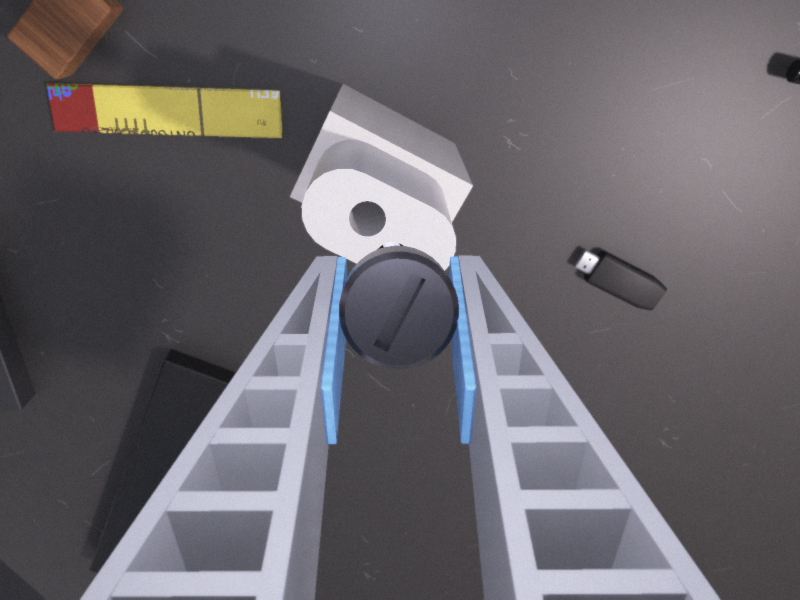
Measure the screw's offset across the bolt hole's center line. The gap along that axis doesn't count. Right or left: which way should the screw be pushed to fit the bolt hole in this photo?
It should be pushed to the left.
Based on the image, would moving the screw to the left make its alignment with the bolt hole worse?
No
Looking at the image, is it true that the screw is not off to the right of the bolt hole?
No
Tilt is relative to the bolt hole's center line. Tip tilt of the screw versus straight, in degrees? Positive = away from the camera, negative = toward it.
+14°
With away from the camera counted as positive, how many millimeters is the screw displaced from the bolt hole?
-2.2 mm
